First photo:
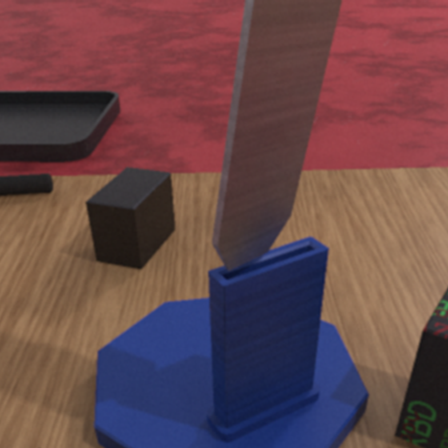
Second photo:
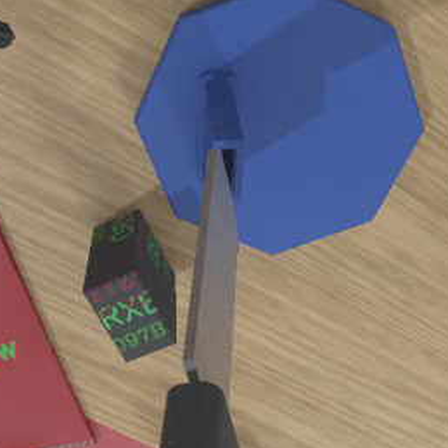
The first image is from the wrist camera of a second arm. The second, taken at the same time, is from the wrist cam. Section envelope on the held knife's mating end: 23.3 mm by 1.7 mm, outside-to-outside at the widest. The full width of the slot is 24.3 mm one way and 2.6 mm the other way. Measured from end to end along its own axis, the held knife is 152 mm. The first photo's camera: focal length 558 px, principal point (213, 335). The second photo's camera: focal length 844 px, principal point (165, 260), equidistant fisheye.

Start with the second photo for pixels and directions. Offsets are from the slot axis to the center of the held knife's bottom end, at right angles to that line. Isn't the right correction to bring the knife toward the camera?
No
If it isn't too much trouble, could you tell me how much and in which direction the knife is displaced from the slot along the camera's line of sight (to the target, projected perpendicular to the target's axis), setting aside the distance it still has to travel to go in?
6.5 mm toward the camera
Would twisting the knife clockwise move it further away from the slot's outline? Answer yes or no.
No
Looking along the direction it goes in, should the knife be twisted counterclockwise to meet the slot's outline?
No.
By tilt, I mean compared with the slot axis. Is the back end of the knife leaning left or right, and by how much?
Left, 6°
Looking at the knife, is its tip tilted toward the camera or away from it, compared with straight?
toward
